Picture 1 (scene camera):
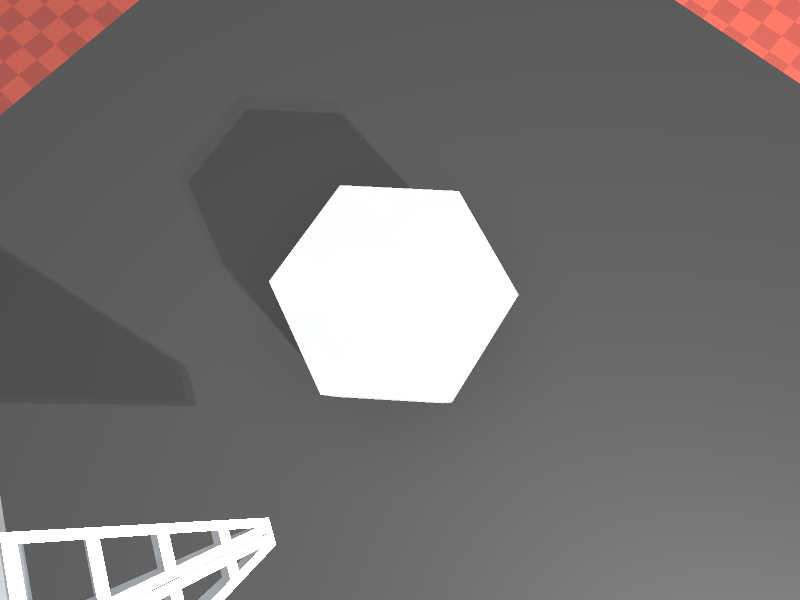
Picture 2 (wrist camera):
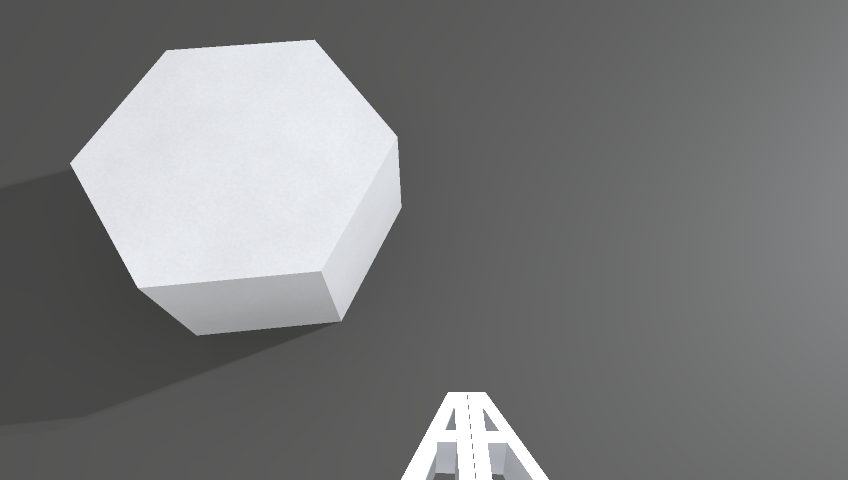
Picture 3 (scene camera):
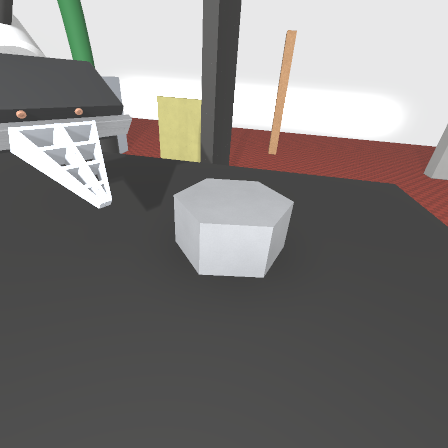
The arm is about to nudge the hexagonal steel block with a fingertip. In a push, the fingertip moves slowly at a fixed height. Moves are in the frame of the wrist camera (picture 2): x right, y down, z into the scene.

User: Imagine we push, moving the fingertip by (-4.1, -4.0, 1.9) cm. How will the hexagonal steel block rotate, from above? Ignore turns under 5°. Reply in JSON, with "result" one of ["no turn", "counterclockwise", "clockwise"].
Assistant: {"result": "no turn"}

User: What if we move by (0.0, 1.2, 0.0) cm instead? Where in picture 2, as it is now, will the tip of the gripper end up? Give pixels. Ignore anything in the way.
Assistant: (466, 457)

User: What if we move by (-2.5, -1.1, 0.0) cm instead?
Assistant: (352, 351)
